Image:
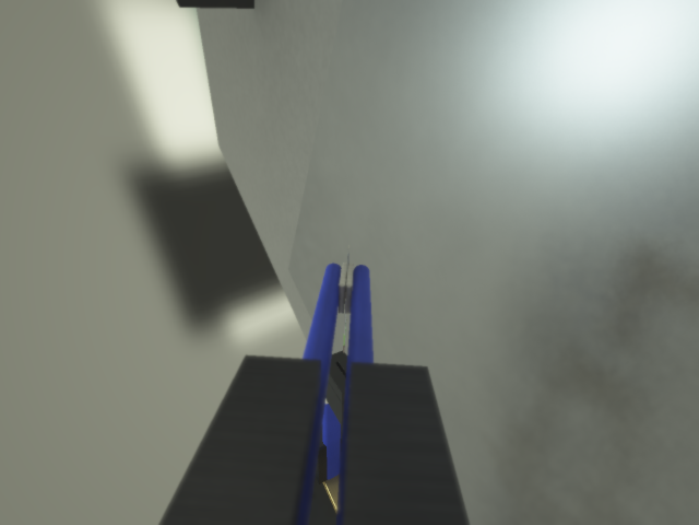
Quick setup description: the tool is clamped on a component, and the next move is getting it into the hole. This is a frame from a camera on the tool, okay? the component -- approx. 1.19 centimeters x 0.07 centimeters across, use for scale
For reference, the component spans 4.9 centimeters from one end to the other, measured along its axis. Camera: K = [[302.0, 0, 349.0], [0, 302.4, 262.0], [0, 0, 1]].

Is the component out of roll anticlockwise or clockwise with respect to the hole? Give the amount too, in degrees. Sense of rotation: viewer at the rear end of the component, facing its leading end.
clockwise, 31.9°
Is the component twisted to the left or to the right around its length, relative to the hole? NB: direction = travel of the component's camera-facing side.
left
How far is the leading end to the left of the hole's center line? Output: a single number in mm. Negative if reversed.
-1
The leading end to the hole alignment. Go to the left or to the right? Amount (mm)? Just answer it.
left, 1 mm
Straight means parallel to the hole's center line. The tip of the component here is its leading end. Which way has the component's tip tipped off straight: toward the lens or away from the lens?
Toward the lens, by 1.8°.
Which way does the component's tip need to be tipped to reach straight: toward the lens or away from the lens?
Away from the lens, by 1.8°.
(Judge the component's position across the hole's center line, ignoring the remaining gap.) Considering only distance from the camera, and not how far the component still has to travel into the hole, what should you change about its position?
Move it farther from the camera
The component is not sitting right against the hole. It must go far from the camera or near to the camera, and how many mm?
Far from the camera, by 1 mm.
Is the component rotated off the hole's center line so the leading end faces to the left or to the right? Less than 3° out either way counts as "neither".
neither
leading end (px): [344, 344]
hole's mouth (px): [342, 370]
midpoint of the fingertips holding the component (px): [347, 275]
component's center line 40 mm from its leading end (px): [347, 268]
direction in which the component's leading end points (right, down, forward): [-0.04, 0.91, 0.41]
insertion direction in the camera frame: [-0.02, 0.90, 0.44]
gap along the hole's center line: 18 mm
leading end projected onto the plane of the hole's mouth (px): [343, 372]
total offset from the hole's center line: 2 mm
